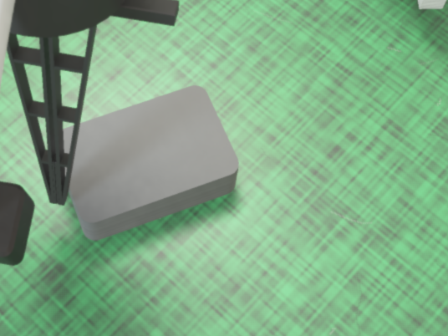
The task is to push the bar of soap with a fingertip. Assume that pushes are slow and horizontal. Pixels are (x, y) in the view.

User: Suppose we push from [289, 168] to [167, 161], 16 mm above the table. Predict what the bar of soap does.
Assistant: It slides along with almost no turn.
